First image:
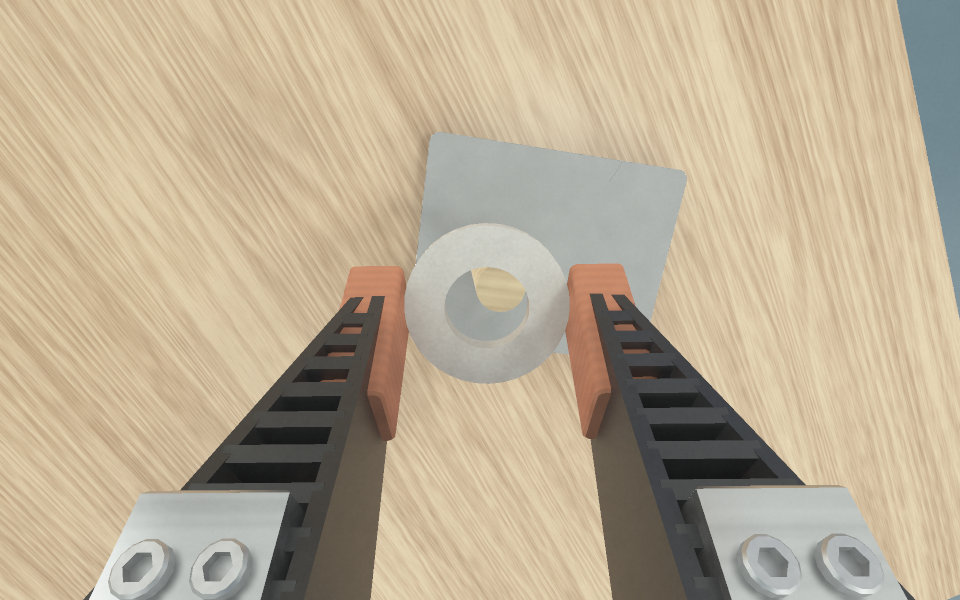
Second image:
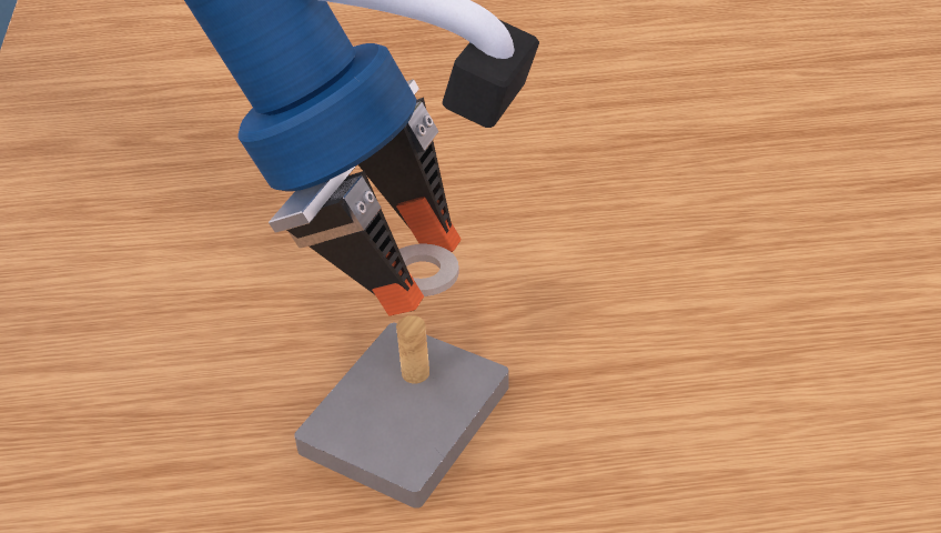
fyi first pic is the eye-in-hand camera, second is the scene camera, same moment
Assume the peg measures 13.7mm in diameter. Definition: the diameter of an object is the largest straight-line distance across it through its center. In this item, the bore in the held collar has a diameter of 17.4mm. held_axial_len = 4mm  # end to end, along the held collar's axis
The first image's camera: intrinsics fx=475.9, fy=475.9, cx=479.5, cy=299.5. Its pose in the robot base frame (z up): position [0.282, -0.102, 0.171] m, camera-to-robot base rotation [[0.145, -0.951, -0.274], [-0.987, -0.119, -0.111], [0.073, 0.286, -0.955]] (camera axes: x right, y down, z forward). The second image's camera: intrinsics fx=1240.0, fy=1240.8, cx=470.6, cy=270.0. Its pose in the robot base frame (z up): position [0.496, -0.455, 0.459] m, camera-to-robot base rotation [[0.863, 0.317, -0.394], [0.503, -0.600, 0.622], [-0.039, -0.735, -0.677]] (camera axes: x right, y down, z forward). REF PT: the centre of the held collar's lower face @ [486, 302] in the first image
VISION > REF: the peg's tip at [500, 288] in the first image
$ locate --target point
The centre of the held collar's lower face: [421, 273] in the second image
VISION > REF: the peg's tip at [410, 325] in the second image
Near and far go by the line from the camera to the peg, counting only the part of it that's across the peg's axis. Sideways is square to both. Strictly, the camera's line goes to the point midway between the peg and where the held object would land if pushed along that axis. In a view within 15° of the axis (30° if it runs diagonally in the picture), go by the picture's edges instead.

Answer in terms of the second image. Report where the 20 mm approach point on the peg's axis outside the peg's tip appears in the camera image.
[407, 295]
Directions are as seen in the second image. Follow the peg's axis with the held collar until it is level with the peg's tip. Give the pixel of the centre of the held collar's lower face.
[425, 319]
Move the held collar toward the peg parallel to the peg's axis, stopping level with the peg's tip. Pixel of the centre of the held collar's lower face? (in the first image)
[477, 271]
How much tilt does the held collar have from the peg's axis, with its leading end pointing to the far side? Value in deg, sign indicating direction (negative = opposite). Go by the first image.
+1.5
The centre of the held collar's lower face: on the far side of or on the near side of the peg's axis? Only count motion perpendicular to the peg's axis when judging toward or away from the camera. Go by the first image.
near side
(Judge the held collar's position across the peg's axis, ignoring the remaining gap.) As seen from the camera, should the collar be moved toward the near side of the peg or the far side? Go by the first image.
far
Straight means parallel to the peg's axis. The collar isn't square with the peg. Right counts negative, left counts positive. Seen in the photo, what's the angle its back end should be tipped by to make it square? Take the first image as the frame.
-4.0°
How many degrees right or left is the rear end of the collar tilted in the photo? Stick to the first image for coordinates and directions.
4.0° left.
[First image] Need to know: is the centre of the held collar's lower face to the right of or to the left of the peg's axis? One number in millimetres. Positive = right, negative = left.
-4.4
